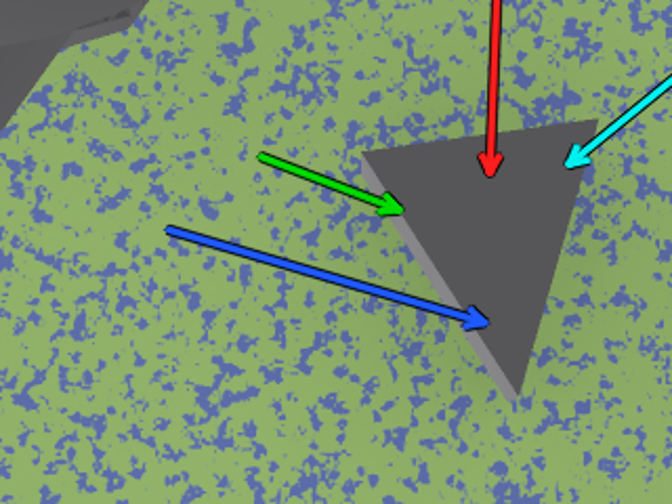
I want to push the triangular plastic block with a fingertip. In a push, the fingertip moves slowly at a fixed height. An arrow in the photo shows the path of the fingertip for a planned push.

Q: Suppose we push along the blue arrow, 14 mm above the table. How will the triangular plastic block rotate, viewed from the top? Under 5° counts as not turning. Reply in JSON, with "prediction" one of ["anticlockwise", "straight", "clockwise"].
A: {"prediction": "anticlockwise"}
